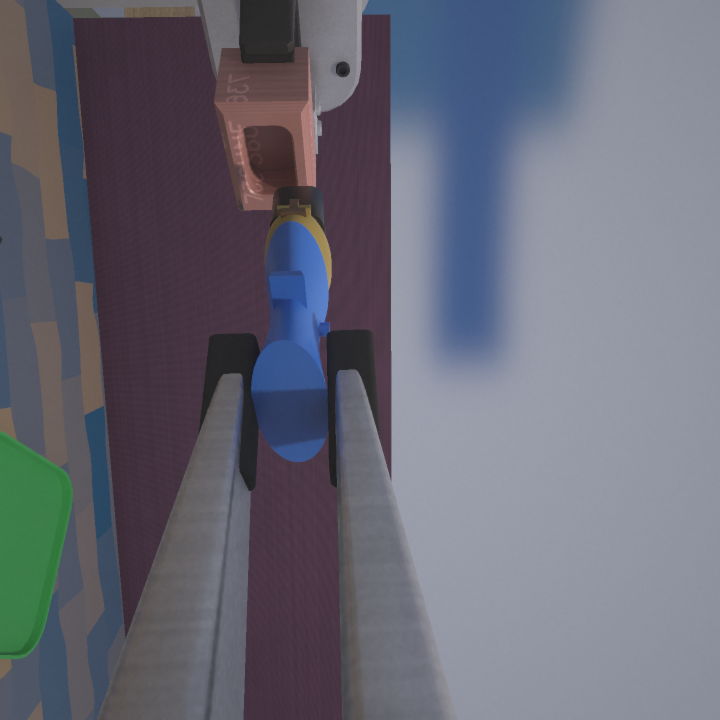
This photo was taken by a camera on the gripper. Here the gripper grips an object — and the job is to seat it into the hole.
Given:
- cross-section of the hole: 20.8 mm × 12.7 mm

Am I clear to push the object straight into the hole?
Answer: No. Swing the object's rear end 12° away from the camera, pivoting on its tip. Shift the object 8 mm left and 7 mm towards the camera. Then guide it straight in.
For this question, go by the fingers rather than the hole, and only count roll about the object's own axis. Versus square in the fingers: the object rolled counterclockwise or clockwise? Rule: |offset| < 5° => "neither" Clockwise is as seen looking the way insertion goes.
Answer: neither
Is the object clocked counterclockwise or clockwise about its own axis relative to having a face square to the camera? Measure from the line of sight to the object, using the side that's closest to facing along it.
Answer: Counterclockwise
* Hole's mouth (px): x=269, y=163
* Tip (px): x=300, y=221
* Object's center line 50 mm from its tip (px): x=294, y=361
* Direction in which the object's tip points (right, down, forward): [-0.05, -0.73, 0.68]
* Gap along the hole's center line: 13 mm
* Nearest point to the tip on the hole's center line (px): x=267, y=198
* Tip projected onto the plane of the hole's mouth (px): x=301, y=186
